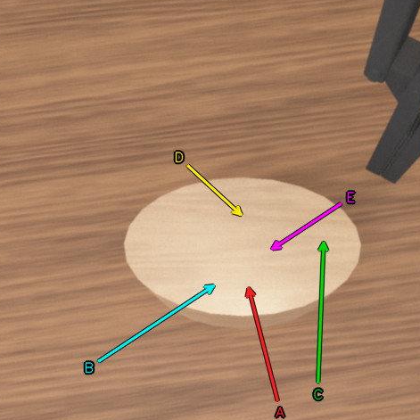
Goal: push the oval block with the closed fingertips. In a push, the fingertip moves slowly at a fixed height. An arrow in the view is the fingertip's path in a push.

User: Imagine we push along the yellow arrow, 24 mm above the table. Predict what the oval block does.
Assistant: It slides, and turns clockwise by about 15° (seen from above).
